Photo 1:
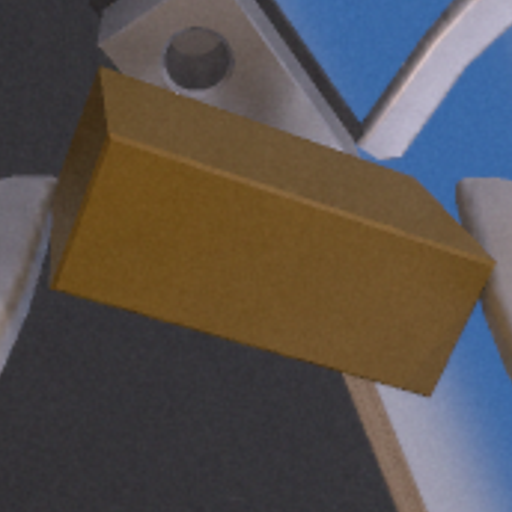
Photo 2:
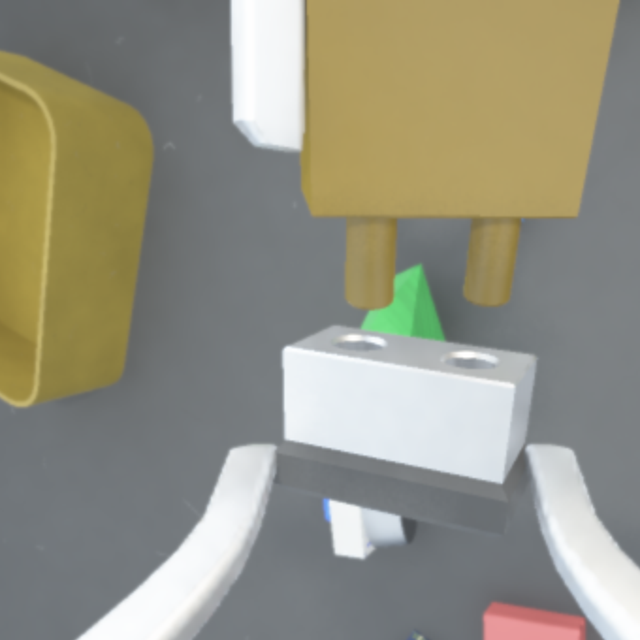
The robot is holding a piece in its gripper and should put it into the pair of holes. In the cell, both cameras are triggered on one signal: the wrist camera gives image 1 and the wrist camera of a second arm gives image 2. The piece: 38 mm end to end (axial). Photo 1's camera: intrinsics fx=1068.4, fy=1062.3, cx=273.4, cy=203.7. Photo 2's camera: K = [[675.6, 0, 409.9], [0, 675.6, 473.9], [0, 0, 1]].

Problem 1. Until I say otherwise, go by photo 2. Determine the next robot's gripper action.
Swing the piece's rear end 9° away from the camera, pivoting on its tip. Turn it 33° clockwise, as seen from its rear end. Move the piece 1.8 mm left and 1.9 mm towards the camera. Then slide it straight in.
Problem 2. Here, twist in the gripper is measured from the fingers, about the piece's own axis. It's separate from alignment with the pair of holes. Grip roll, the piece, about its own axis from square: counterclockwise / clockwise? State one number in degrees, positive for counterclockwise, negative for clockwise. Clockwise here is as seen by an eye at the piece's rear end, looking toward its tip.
-22
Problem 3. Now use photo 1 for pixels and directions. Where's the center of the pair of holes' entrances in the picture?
[239, 119]
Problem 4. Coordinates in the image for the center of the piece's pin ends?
[220, 146]
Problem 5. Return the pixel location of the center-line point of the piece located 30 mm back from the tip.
[265, 240]
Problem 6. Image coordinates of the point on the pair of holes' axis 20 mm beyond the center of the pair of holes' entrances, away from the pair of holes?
[250, 191]
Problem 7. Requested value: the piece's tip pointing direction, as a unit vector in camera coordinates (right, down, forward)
[-0.18, -0.34, 0.92]
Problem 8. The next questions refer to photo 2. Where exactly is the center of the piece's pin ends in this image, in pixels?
[429, 301]
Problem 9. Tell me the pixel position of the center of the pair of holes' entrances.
[413, 351]
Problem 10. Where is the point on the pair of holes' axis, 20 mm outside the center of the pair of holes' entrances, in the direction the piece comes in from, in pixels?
[422, 209]
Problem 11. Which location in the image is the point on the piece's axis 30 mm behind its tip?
[447, 67]
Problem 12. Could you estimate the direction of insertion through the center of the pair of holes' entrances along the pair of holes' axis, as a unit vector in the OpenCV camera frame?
[-0.06, 0.90, 0.43]
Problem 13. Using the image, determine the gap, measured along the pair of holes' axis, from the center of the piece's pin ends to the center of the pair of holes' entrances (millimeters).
7.2 mm
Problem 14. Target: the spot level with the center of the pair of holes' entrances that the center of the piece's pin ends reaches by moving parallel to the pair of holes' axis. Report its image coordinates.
[425, 348]
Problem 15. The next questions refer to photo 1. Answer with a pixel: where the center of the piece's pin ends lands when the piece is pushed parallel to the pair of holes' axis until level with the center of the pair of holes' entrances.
[218, 122]
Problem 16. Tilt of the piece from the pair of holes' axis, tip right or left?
left
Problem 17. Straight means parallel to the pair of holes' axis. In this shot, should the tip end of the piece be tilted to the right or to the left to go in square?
It should be tilted to the right.
